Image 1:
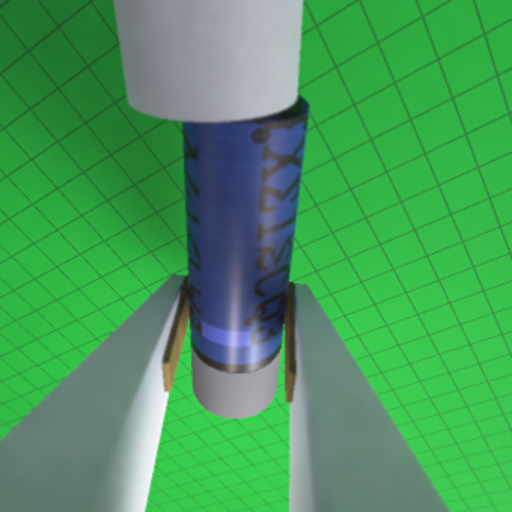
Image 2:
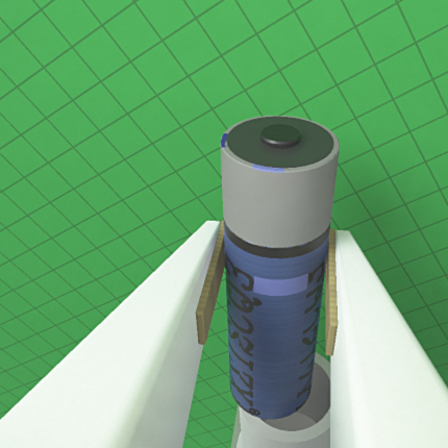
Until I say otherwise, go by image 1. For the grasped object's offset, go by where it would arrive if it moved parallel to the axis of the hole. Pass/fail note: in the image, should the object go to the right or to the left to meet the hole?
To the left
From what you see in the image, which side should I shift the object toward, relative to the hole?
The left
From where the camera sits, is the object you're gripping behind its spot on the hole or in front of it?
Behind
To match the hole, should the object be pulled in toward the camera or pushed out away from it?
Pulled in
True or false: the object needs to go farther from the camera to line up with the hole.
False
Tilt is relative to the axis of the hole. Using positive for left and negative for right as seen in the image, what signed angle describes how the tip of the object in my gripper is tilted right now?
-2.2°
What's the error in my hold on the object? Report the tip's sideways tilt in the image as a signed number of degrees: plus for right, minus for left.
2.2°
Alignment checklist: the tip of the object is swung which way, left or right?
right
